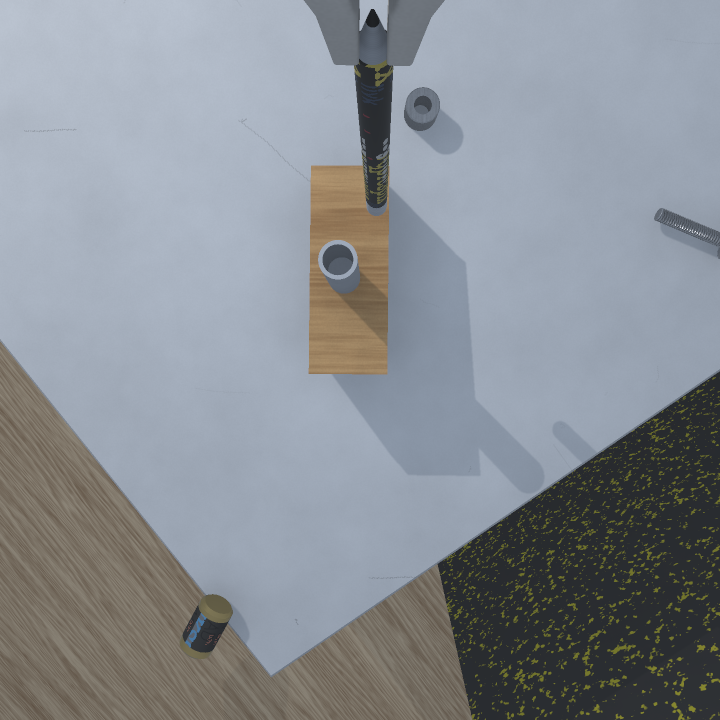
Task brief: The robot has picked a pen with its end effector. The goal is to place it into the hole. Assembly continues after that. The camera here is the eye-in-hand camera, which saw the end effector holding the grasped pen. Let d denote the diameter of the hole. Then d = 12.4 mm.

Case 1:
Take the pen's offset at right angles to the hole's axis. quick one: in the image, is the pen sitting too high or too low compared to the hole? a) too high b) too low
a
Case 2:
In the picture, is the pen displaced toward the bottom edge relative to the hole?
No
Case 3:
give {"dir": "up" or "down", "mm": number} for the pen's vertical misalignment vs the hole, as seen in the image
{"dir": "up", "mm": 21}
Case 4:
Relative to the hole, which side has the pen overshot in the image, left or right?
Right
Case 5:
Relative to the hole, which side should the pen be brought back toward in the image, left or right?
Left
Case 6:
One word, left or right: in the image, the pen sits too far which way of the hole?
right
